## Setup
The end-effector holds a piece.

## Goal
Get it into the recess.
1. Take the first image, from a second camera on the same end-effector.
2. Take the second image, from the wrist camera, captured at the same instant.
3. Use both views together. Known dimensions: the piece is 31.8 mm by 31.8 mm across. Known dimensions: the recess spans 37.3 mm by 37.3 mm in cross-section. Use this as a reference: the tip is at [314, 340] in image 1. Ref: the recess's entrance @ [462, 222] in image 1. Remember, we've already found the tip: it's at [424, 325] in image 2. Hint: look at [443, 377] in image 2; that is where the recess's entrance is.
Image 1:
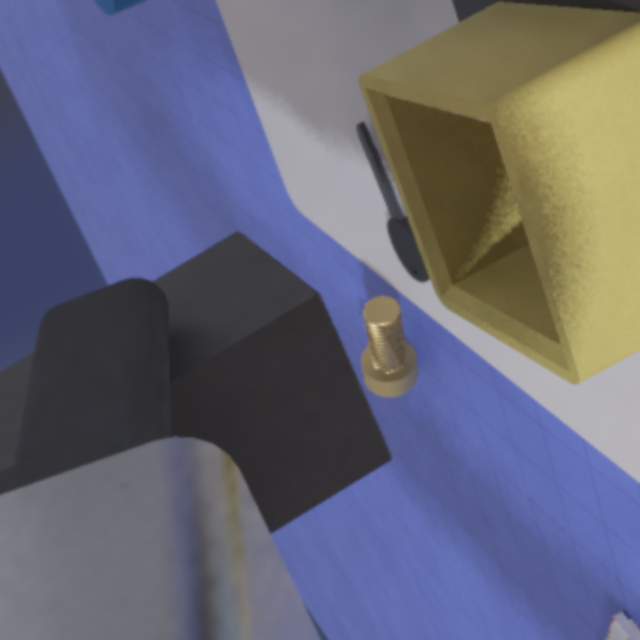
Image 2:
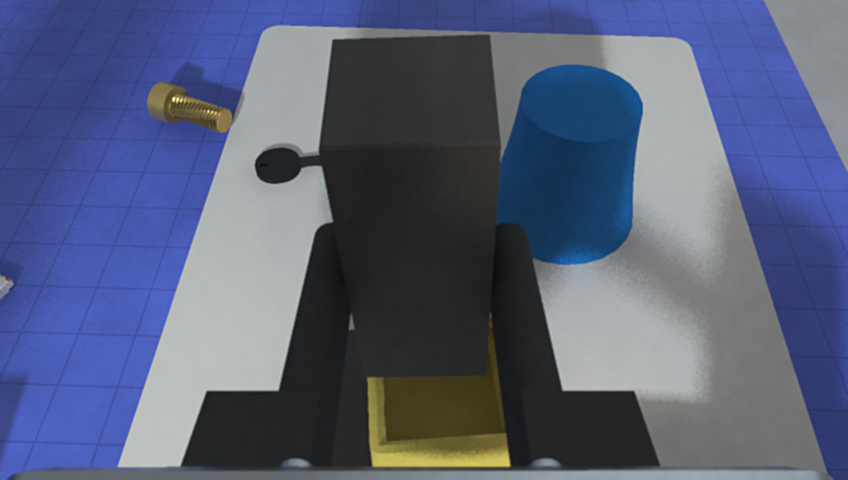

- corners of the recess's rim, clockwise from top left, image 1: [374, 100], [487, 132], [559, 357], [443, 290]
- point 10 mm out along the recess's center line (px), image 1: [407, 251]
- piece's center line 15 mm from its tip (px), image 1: [233, 388]
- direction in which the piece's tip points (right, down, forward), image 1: [0.86, -0.51, 0.06]
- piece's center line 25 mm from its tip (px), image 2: [421, 271]
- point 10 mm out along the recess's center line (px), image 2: [444, 360]
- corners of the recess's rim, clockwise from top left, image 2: [380, 330], [495, 322], [513, 429], [385, 438]
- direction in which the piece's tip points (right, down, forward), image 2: [0.04, 0.63, 0.77]
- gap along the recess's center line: 29 mm
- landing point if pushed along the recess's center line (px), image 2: [424, 379]
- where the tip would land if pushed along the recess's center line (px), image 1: [473, 254]

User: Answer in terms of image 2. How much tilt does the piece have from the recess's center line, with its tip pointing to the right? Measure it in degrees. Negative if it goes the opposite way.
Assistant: 2

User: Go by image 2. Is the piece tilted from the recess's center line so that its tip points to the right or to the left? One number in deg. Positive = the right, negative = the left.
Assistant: 2

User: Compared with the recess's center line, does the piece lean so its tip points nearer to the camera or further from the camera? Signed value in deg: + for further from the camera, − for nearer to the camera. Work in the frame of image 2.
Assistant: 1

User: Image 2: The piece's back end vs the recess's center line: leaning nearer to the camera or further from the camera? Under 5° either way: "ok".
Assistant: ok

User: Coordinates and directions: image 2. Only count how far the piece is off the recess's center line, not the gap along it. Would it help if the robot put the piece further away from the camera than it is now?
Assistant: Yes

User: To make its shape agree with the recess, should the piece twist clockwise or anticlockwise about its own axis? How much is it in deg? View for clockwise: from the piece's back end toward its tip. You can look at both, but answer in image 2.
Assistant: 4° anticlockwise

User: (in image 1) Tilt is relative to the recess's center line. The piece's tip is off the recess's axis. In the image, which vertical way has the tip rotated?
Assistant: Up

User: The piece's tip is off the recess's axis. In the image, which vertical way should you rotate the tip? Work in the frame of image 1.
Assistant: Down
